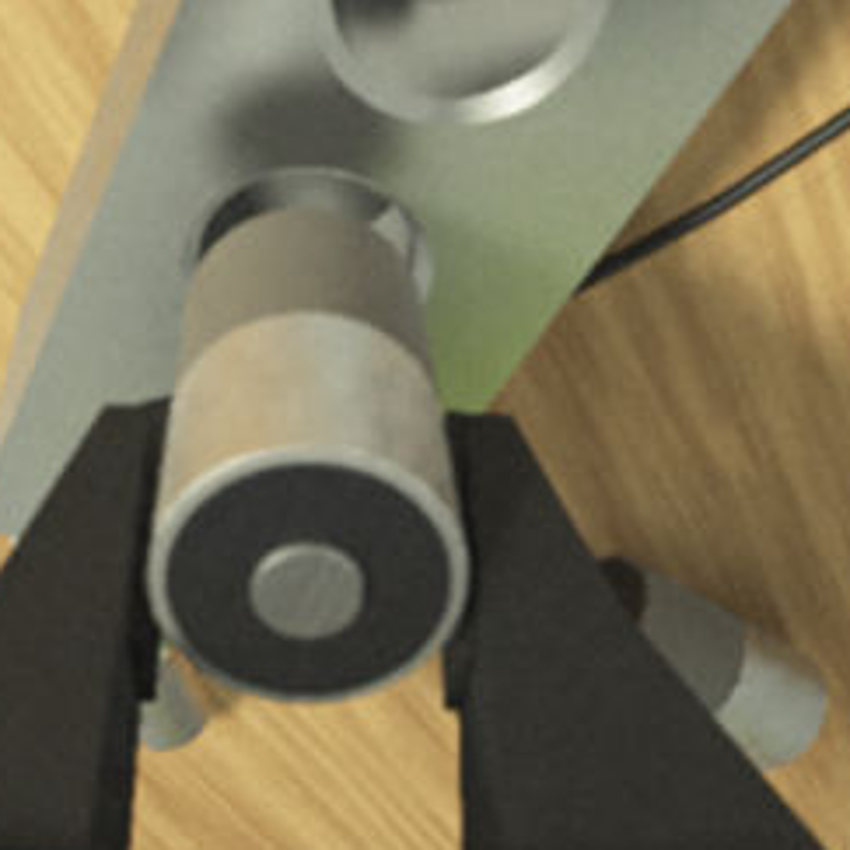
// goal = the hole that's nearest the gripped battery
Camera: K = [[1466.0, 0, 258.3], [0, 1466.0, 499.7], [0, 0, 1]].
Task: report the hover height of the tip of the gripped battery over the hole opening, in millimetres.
16.8
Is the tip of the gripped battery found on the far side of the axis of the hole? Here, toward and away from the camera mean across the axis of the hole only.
no
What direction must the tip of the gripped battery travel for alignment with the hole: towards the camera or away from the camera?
away
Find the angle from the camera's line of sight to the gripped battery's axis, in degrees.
26
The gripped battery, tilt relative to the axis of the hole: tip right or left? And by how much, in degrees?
1° left
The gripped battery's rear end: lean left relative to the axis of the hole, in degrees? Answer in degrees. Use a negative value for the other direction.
-1
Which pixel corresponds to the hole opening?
[306, 272]
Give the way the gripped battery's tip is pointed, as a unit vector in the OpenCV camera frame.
[0.02, -0.54, 0.84]
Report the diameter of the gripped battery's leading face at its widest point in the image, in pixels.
236
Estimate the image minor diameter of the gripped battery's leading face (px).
213
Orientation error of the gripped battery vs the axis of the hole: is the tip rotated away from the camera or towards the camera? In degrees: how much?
16° away
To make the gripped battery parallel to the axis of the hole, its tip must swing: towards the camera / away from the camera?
towards
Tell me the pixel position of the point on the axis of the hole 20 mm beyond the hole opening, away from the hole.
[303, 386]
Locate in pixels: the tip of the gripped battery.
[303, 318]
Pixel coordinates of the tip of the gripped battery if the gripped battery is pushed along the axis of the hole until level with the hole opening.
[305, 223]
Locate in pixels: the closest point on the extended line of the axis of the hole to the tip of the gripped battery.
[304, 367]
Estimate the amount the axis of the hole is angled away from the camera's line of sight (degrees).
39
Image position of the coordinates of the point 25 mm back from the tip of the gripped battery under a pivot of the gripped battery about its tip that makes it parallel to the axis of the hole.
[300, 487]
